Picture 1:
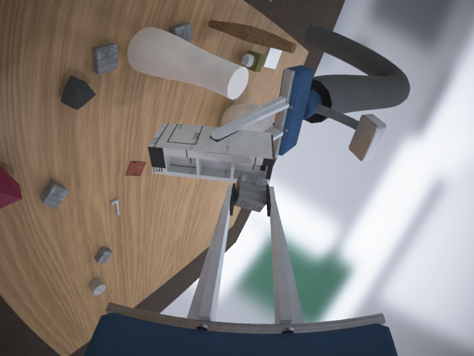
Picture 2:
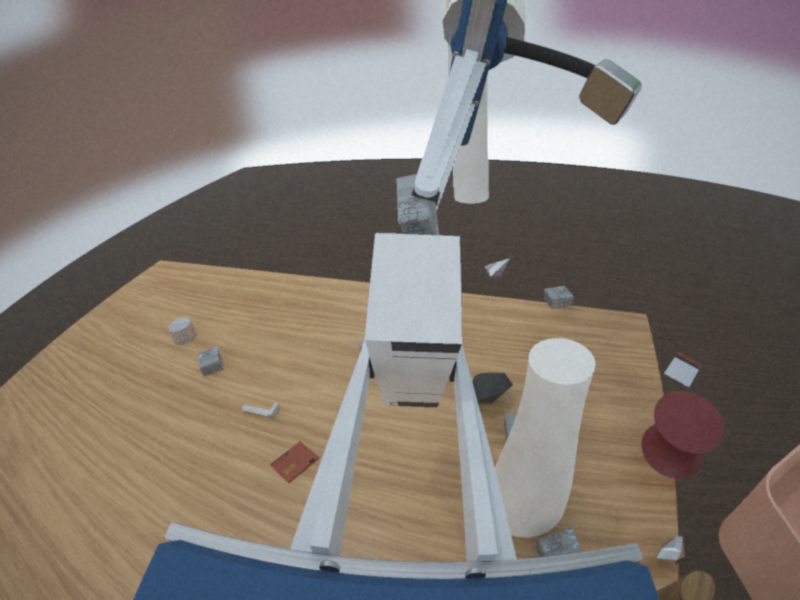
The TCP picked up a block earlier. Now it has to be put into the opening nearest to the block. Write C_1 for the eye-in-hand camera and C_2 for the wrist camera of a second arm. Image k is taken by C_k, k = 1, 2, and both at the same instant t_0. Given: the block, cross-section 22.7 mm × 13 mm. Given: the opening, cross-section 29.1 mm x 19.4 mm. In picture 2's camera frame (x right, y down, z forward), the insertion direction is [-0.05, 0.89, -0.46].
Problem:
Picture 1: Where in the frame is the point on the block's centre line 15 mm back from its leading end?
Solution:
(250, 193)
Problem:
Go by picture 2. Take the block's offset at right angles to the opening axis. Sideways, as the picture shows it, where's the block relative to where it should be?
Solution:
Too far right
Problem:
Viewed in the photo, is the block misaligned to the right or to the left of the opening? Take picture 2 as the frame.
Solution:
Right
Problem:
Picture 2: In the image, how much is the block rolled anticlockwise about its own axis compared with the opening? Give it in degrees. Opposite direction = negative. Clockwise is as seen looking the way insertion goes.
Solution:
-16
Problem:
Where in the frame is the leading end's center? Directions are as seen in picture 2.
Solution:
(420, 236)
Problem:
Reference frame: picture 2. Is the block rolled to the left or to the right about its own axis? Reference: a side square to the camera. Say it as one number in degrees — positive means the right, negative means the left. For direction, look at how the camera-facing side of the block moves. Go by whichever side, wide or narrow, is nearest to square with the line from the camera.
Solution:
-12
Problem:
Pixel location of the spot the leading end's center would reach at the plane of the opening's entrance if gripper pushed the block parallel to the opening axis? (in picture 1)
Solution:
(252, 170)
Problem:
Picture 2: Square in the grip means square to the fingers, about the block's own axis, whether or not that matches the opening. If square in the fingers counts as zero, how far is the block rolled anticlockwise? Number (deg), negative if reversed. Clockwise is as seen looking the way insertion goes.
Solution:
-21
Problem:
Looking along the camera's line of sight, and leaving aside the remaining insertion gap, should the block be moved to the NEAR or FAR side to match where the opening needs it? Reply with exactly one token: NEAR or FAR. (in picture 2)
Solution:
FAR
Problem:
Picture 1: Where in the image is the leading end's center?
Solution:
(251, 179)
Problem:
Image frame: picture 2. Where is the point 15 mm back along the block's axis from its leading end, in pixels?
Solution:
(418, 209)
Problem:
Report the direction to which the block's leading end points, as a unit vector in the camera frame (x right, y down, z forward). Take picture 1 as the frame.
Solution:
[0.09, -0.72, 0.69]
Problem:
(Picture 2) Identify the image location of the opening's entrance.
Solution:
(413, 260)
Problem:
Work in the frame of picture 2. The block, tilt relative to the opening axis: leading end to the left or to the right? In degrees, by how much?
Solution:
5° right
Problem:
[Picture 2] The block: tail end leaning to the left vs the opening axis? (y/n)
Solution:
yes
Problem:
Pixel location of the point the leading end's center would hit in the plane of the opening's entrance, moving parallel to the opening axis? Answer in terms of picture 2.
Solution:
(419, 258)
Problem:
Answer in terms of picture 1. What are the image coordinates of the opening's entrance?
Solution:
(250, 172)
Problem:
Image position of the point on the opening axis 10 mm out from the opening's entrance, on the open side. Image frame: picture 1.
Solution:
(249, 180)
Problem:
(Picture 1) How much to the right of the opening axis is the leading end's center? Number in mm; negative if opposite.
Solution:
+2
